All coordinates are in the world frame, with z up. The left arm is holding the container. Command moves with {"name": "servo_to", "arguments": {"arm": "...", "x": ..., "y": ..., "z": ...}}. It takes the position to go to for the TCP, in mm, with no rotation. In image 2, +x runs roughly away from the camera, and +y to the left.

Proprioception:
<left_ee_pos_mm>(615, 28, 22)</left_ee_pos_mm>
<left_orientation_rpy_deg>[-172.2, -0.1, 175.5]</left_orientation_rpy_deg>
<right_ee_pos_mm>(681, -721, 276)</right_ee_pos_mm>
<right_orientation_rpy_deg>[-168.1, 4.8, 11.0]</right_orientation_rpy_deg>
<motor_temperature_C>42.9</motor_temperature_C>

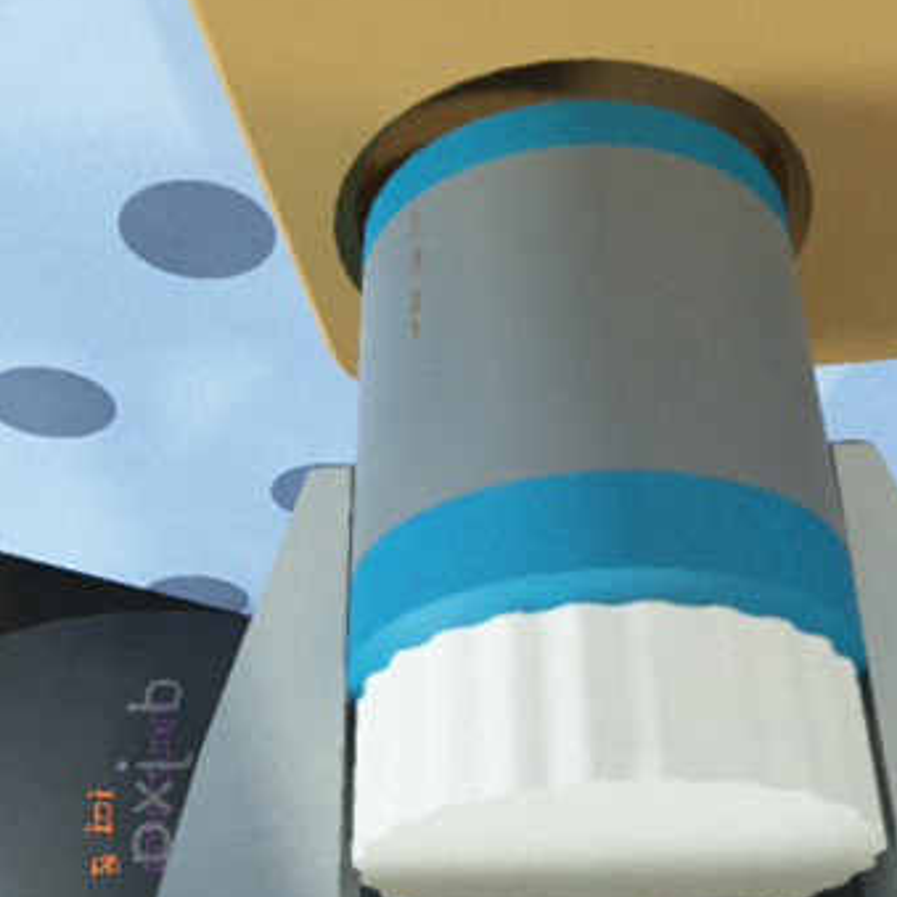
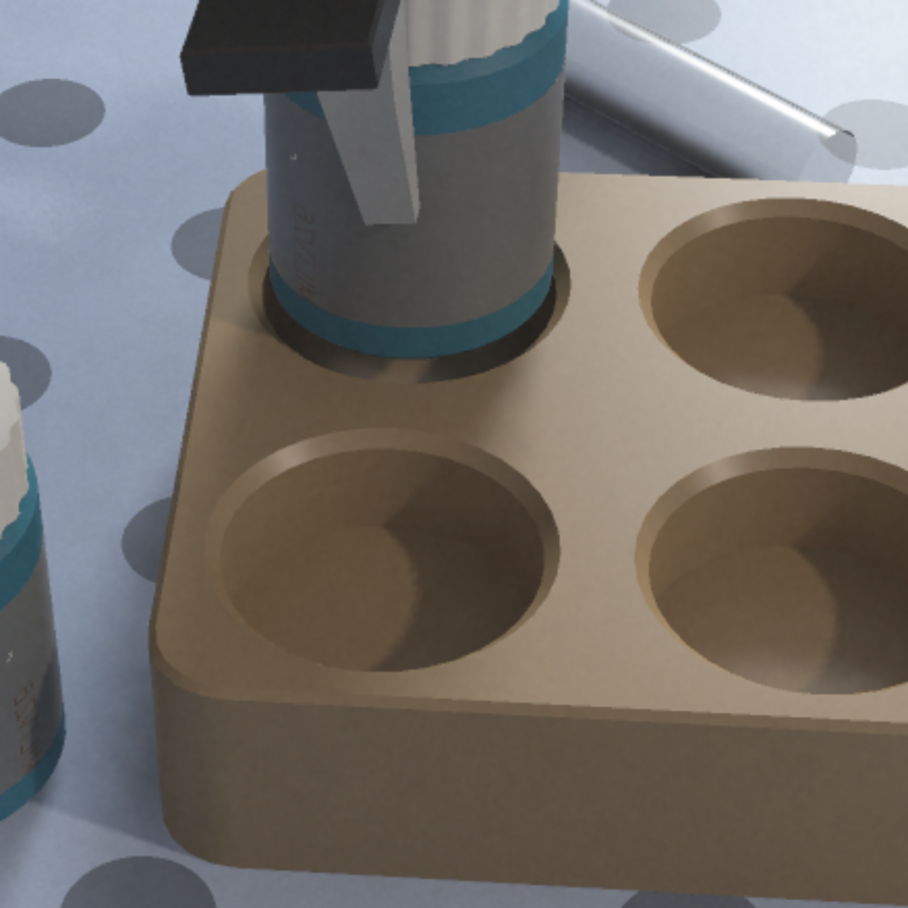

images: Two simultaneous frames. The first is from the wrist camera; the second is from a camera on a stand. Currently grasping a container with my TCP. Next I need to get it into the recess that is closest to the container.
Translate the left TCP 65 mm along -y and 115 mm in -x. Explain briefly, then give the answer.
Now at (615, 28, 22)
Move by (-115, -65, 0)
x: 615 - 115 = 500
y: 28 - 65 = -37
z: 22 + 0 = 22
=> {"name": "servo_to", "arguments": {"arm": "left", "x": 500, "y": -37, "z": 22}}

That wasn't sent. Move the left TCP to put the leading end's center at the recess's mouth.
{"name": "servo_to", "arguments": {"arm": "left", "x": 615, "y": 28, "z": 22}}
